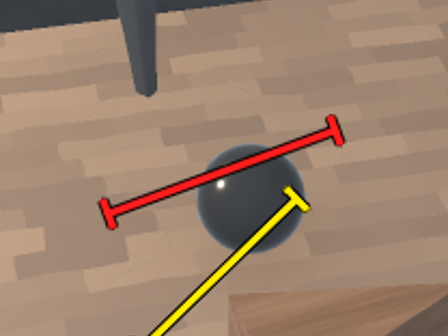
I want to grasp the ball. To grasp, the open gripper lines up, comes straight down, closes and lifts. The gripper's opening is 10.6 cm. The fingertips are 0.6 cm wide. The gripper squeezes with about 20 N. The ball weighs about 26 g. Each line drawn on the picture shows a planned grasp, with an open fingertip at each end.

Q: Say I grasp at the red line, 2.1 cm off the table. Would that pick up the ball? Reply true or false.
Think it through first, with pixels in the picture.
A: Open fingertips: (108, 213) and (335, 130)
Way in: clear.
The fingers overlap it by 1.4 cm from their tips.
They meet a corner or a slope.
That's too steep for friction to hold.
Answer: false
